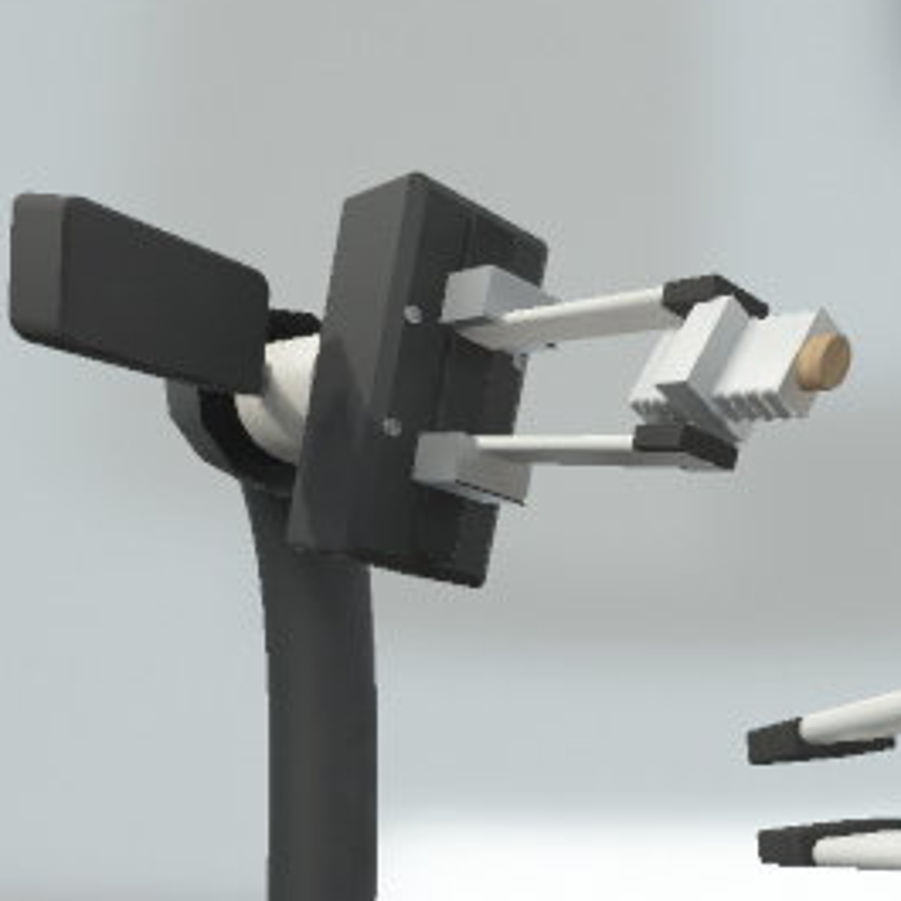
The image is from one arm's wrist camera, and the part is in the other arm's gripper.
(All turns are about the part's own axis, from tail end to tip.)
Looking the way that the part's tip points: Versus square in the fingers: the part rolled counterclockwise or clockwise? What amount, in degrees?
counterclockwise, 20°
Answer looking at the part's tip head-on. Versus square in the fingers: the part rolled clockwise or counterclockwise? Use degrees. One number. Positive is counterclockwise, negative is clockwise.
-20
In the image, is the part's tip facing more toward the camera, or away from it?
toward
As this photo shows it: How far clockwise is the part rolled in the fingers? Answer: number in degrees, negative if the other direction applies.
20
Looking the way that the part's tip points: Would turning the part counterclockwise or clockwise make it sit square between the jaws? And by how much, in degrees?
clockwise, 20°
